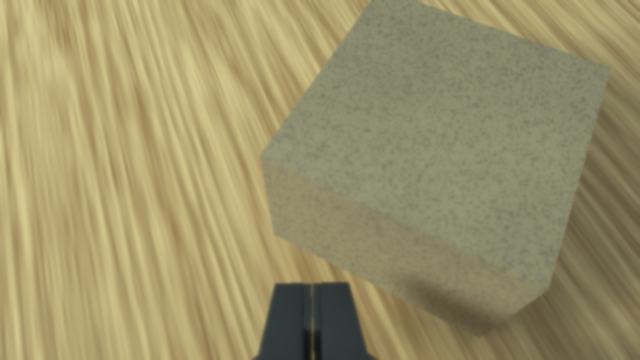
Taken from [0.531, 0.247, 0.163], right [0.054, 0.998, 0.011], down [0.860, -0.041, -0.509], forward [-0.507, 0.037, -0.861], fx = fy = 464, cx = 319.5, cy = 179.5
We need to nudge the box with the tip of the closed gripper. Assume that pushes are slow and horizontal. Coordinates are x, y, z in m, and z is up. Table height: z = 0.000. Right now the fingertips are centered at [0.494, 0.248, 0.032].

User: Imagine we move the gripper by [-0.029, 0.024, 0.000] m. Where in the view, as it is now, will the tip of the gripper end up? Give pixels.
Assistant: [383, 209]

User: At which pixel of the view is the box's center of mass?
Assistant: [427, 158]

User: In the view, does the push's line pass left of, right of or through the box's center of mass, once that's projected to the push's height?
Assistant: Through it

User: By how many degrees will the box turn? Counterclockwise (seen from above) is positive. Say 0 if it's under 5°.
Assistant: 0

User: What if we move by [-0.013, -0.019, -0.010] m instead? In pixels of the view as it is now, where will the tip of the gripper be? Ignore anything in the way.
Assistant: [250, 273]

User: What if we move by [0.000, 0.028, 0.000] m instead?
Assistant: [409, 299]

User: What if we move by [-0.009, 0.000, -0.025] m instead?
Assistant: [311, 297]
